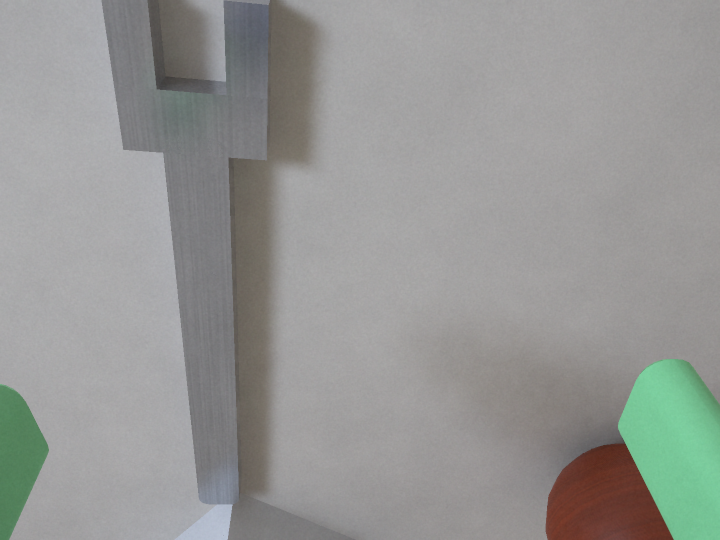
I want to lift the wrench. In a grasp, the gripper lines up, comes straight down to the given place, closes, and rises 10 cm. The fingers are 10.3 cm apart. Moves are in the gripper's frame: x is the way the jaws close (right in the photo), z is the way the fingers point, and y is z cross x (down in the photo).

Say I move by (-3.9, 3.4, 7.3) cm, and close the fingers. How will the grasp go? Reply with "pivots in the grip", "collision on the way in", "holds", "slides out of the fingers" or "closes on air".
holds

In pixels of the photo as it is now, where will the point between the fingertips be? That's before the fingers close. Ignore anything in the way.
(208, 300)

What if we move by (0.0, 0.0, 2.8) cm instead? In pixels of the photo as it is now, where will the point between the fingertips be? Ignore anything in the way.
(335, 307)
